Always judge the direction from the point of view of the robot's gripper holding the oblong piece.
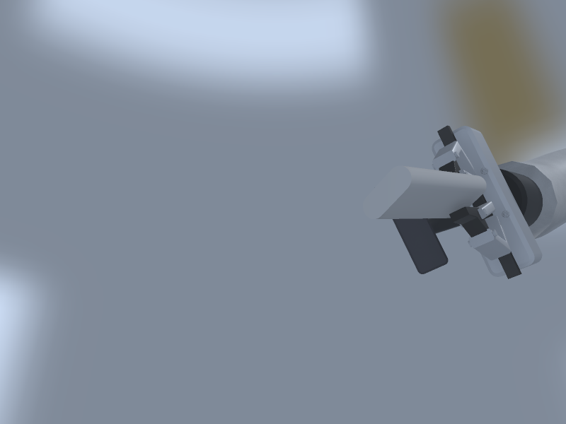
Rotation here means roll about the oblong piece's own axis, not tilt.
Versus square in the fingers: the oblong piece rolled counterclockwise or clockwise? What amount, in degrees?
17° clockwise

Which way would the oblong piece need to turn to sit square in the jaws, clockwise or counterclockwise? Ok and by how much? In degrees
17° counterclockwise
